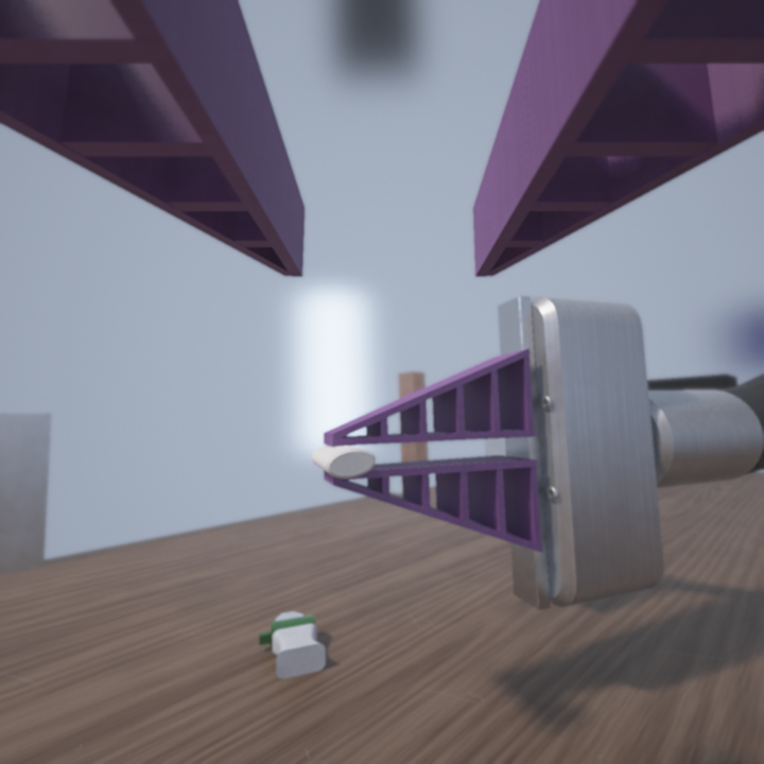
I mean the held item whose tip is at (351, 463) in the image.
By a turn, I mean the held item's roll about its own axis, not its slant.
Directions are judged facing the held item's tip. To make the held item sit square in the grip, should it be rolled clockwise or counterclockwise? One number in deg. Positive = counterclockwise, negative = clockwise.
-7

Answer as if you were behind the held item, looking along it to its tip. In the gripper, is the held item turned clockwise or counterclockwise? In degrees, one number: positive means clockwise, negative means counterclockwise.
7
